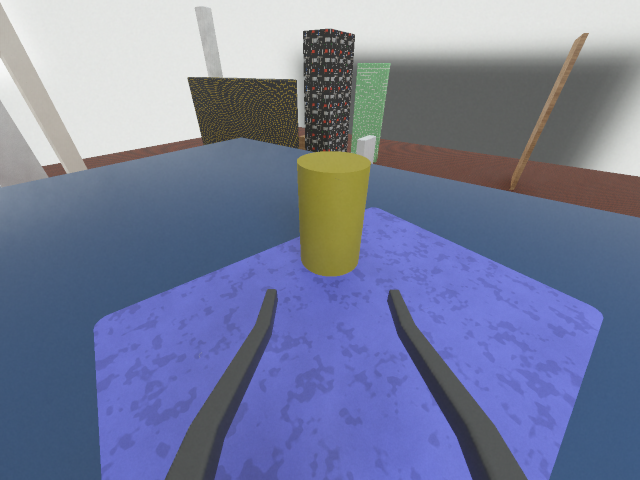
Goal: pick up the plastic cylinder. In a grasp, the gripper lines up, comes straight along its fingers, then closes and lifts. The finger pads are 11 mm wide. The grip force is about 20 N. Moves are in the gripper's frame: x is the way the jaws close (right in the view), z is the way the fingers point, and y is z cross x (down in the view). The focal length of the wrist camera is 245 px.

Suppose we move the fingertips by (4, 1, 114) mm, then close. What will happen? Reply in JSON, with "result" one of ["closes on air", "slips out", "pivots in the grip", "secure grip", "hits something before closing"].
{"result": "secure grip"}

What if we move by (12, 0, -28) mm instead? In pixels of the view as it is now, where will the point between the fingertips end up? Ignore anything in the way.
(357, 336)

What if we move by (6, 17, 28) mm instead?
(338, 283)

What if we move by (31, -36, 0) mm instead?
(392, 248)

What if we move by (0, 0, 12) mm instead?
(332, 282)

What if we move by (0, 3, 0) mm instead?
(332, 298)

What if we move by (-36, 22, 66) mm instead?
(287, 256)

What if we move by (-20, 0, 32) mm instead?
(302, 262)
